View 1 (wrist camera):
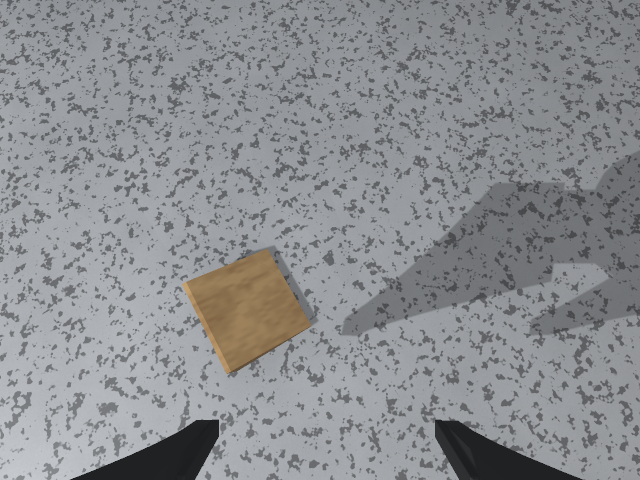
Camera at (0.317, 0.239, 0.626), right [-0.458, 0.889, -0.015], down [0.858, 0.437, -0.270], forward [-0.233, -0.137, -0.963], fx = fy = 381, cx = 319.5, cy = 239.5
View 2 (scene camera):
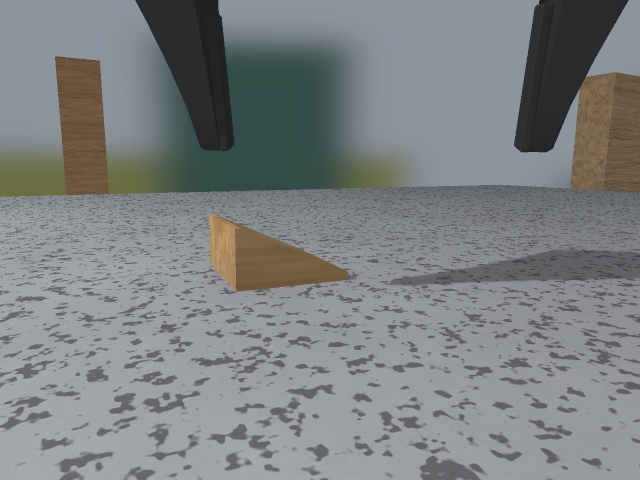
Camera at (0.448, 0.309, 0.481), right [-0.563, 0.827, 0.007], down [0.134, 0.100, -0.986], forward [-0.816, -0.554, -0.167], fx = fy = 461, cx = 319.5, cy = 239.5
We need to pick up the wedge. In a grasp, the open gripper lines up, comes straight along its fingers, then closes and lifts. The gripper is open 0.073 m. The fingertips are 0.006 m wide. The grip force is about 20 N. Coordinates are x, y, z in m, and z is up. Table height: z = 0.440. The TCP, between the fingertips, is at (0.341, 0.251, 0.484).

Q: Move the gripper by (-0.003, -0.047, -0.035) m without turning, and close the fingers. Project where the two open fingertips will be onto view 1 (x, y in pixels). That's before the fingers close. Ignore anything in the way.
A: (155, 351) and (317, 351)

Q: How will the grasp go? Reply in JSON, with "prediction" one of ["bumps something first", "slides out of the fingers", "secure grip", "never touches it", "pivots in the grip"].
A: {"prediction": "slides out of the fingers"}

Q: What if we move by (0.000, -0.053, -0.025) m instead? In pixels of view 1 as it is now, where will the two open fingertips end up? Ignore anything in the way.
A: (127, 352) and (300, 351)

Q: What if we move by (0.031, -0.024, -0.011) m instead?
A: (124, 472) and (328, 473)

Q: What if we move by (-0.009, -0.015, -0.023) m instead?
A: (214, 375) and (393, 375)

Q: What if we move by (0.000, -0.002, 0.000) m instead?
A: (213, 424) and (428, 424)

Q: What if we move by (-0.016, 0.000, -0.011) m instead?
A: (250, 380) and (444, 380)

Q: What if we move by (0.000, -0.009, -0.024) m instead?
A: (216, 404) and (397, 404)
